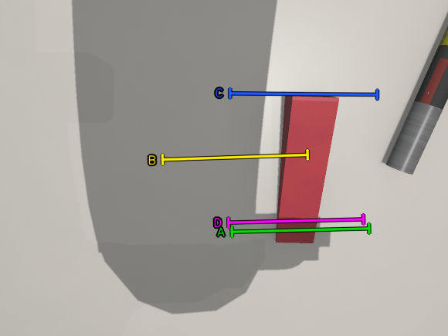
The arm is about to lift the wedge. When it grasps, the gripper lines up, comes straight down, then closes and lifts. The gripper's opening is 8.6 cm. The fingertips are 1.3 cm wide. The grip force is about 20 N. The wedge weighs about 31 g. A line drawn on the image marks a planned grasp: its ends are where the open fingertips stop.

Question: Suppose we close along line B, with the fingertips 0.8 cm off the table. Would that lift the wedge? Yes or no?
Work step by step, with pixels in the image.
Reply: Open fingertips: (162, 159) and (307, 154)
Way in: a finger hits the wedge at (315, 149).
Answer: No
